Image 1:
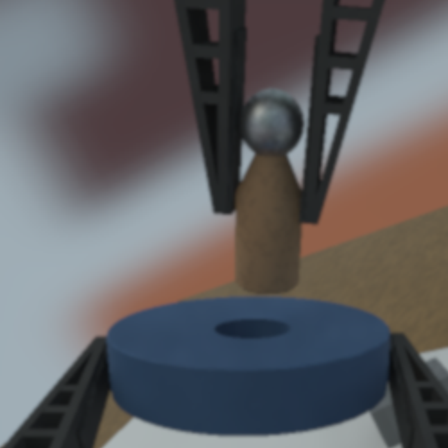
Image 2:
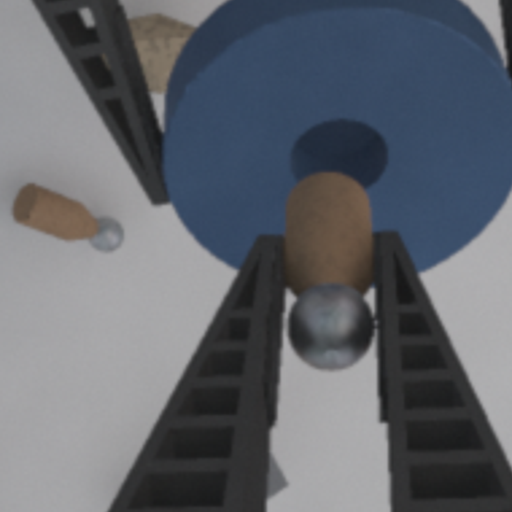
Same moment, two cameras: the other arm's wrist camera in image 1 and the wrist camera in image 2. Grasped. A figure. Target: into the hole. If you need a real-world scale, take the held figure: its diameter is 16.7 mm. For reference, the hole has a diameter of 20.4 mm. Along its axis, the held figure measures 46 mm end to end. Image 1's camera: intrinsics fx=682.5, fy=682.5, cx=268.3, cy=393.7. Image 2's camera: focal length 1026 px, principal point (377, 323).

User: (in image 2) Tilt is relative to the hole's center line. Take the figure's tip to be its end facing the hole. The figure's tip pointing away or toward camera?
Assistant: away
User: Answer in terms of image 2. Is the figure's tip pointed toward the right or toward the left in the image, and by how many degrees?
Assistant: Toward the right, 3°
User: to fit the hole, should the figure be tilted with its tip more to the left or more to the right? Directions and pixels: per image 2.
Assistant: left
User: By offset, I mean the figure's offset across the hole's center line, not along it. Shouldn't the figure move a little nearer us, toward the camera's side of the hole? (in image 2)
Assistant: Yes
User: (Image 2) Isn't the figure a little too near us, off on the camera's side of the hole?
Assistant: No
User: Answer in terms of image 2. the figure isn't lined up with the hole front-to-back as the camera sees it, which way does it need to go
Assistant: forward, toward the camera
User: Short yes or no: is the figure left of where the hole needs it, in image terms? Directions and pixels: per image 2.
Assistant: Yes
